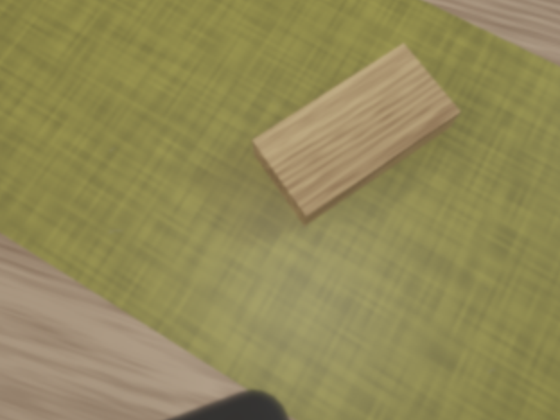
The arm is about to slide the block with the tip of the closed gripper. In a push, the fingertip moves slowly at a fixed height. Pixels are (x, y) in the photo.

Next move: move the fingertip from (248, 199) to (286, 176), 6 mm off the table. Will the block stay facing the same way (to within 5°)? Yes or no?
Yes
